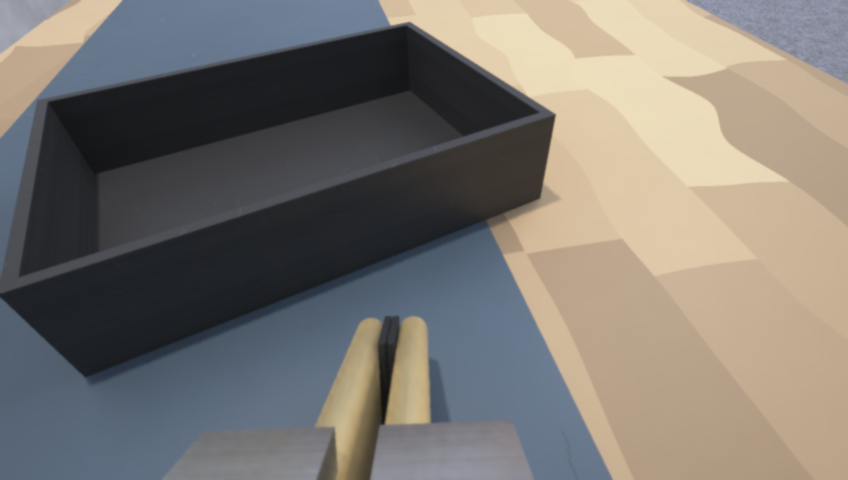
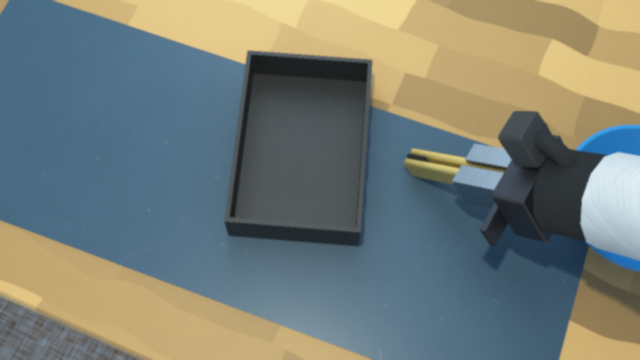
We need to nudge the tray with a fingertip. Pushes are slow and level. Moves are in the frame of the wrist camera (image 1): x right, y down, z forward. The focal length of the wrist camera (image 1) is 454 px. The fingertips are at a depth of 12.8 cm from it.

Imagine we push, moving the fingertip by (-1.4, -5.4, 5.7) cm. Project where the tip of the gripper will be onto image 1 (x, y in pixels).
(367, 187)

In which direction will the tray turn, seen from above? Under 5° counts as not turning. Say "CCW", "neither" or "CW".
CCW

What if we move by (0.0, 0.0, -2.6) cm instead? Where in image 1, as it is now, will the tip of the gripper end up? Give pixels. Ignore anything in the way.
(386, 381)

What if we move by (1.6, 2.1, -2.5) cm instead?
(455, 470)

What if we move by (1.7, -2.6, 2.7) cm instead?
(448, 258)
